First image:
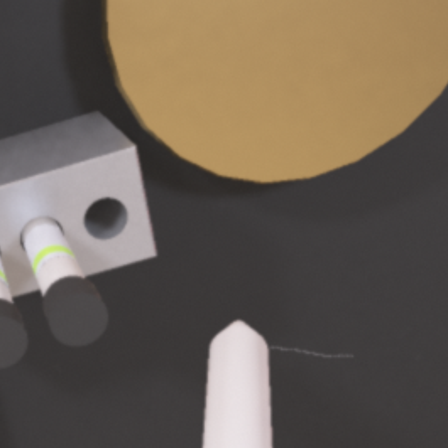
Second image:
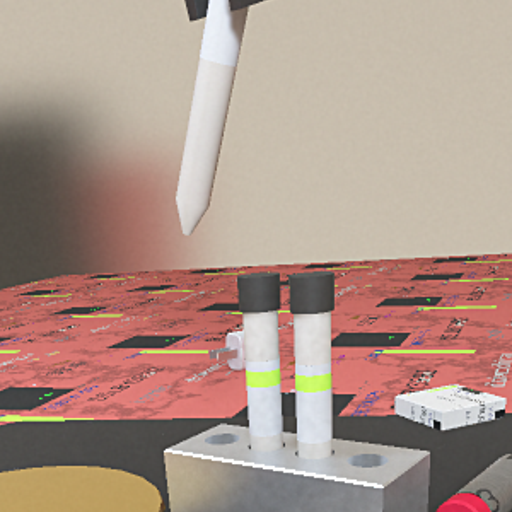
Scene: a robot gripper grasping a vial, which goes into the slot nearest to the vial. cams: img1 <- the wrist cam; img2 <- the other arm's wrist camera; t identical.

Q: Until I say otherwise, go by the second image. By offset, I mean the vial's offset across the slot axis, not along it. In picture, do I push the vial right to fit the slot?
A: Yes
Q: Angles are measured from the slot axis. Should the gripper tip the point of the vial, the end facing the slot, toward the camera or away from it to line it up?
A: Toward the camera
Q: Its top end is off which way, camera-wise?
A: Toward the camera.
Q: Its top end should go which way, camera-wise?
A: Away from the camera.
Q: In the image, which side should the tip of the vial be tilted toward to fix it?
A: Right
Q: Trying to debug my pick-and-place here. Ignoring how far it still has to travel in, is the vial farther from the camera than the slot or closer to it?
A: Farther
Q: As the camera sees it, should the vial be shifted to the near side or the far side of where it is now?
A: the near side
